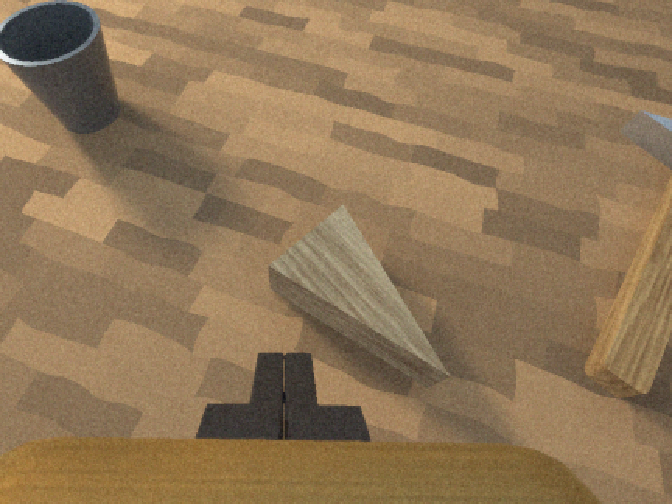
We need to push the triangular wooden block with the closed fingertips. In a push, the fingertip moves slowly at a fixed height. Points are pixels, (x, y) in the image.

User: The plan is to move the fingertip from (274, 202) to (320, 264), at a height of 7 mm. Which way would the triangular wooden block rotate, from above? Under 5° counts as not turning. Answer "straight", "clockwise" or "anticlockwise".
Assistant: straight

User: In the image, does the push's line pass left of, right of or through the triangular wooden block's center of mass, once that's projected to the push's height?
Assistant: Through it

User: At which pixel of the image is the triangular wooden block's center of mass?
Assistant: (345, 287)

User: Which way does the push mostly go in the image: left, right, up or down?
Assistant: down
